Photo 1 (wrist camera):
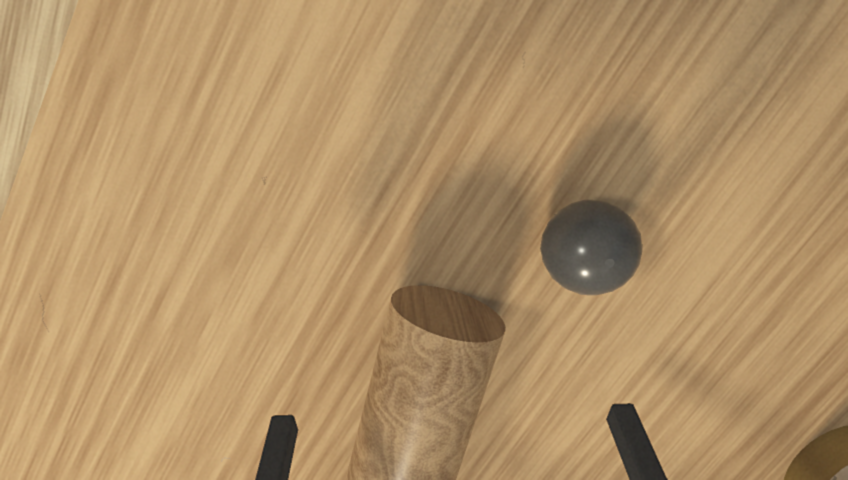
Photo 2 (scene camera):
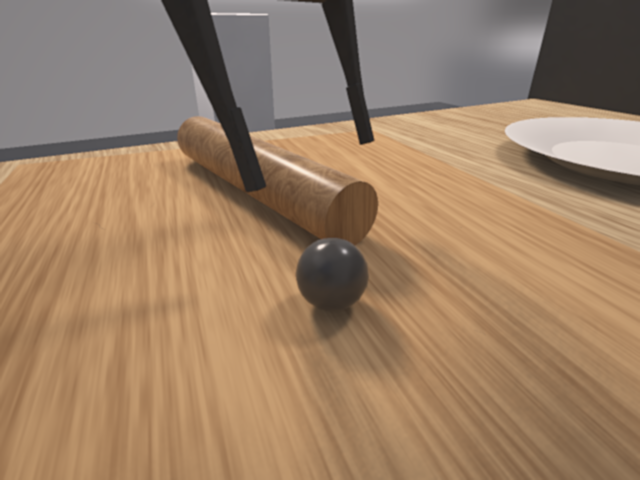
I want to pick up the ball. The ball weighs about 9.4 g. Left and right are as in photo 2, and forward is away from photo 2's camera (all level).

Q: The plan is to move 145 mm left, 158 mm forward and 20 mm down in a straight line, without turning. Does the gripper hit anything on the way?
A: No.
